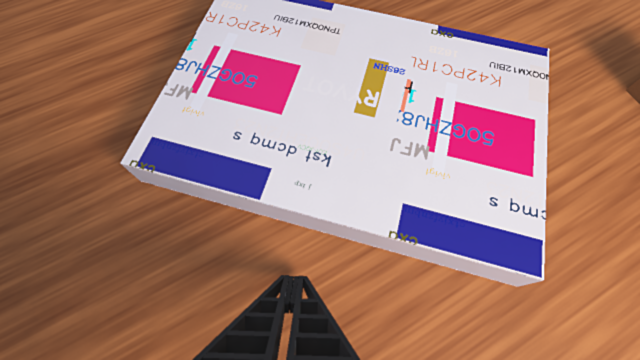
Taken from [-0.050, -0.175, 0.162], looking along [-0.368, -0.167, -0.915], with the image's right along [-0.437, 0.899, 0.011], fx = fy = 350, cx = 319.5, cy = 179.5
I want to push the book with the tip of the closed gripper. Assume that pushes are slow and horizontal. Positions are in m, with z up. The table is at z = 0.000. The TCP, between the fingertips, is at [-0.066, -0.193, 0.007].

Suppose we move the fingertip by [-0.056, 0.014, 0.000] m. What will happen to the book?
It slides, and turns counterclockwise by about 15° (seen from above).
